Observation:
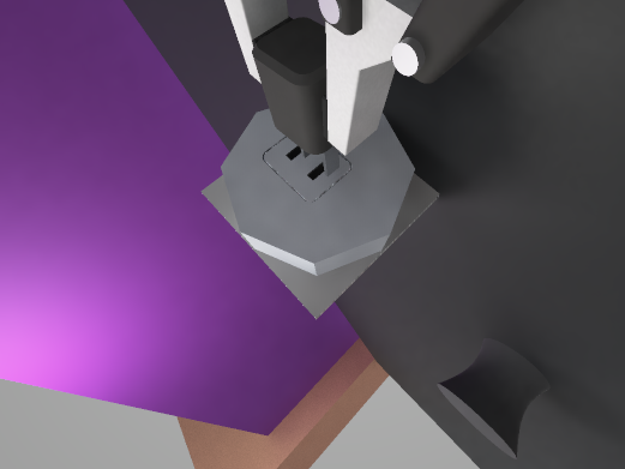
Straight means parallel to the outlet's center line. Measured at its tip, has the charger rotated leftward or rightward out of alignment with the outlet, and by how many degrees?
Rightward, 2.7°
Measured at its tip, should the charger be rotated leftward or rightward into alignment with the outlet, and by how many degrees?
Leftward, 2.7°
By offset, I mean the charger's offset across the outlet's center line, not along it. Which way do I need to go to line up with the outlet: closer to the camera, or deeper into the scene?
Deeper into the scene.
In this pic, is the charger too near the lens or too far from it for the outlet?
Too near
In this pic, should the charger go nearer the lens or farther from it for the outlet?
Farther
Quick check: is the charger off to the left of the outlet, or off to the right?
It's off to the right.
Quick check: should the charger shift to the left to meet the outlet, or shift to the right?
It should shift to the left.
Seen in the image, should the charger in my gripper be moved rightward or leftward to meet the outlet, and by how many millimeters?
Leftward, 5 mm
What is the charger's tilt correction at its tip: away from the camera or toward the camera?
The tip needs 6.8° away from the camera.
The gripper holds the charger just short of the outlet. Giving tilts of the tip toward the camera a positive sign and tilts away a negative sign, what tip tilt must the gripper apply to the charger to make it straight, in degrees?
-6.8°
